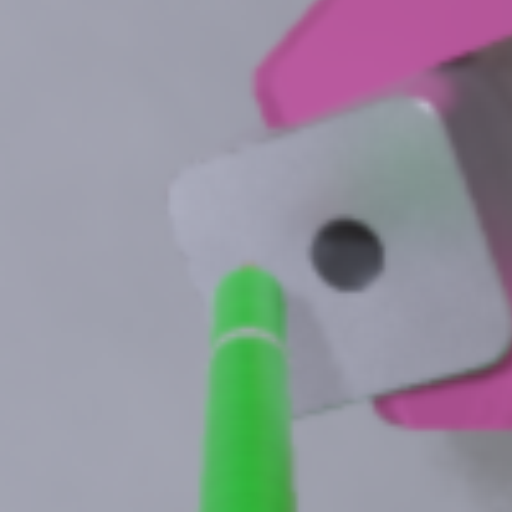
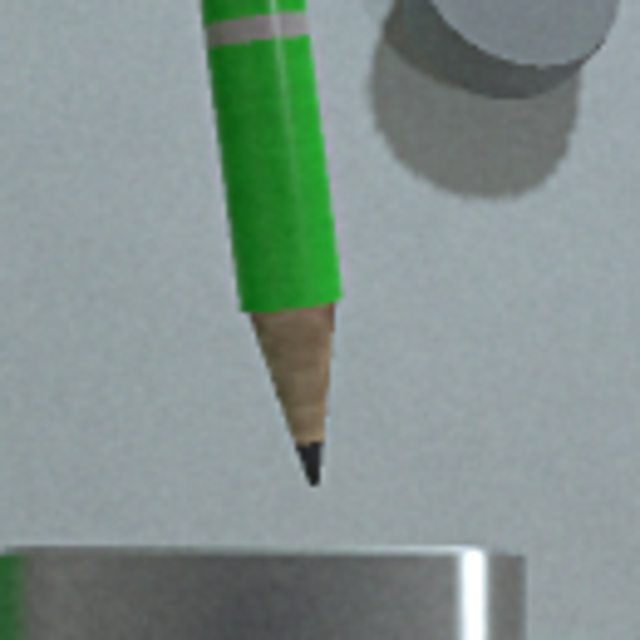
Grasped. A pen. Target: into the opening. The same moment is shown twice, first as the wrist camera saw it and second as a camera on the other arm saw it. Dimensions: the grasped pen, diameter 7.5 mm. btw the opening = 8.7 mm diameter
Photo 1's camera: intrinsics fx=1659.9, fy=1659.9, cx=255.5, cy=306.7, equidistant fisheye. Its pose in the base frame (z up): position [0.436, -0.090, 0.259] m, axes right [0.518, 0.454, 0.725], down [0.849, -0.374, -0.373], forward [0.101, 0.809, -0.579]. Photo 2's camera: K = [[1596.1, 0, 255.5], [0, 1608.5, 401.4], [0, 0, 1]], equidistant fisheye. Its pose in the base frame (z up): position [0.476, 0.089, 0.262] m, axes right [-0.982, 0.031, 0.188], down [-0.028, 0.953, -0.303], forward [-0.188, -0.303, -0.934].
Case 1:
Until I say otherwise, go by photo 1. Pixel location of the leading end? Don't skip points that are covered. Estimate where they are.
(249, 263)
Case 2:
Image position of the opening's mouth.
(347, 255)
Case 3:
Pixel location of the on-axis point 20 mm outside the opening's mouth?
(292, 310)
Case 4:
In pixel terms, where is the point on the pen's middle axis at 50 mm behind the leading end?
(248, 447)
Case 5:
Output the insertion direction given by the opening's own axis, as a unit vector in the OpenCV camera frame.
[0.33, -0.31, 0.89]
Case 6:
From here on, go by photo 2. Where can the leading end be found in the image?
(314, 484)
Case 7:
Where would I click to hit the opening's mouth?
(267, 559)
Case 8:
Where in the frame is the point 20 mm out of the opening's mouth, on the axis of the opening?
(266, 261)
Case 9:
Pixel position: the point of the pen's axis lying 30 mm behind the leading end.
(260, 63)
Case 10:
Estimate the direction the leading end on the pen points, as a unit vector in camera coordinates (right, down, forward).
[0.13, 0.98, 0.16]
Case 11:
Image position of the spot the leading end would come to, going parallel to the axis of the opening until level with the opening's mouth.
(314, 565)
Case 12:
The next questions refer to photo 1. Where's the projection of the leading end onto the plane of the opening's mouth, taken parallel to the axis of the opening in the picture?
(266, 248)
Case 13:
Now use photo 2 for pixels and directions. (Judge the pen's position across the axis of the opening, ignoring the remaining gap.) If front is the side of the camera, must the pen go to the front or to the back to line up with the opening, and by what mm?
To the front, 9.0 mm.
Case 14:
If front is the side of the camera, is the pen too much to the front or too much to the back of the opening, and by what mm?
Too much to the back, 9.0 mm.
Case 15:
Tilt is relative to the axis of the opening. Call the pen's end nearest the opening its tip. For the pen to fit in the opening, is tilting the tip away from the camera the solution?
No
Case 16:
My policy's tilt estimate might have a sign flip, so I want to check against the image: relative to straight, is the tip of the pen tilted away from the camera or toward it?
The tip is tilted away from the camera.
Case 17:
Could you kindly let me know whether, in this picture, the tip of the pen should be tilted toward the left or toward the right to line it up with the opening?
The tip should be tilted toward the left.
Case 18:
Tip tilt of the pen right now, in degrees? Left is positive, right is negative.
-7°
